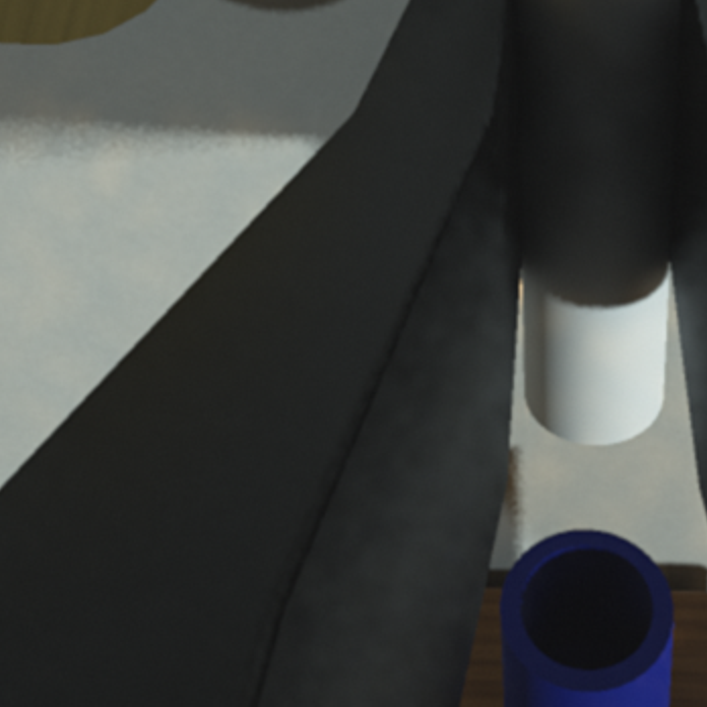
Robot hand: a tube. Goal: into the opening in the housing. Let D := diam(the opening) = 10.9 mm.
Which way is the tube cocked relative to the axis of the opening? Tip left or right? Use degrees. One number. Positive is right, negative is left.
0
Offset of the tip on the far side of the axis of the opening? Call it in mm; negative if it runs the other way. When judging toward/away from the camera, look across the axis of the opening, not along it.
1.5
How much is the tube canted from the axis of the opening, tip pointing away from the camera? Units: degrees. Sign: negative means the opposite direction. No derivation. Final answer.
0
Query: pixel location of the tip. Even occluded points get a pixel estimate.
(593,389)
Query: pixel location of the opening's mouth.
(586,604)
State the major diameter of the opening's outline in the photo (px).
133 px
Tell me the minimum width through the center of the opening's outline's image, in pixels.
123 px
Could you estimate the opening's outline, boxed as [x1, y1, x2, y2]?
[520, 546, 652, 669]
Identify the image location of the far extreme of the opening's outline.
(587,545)
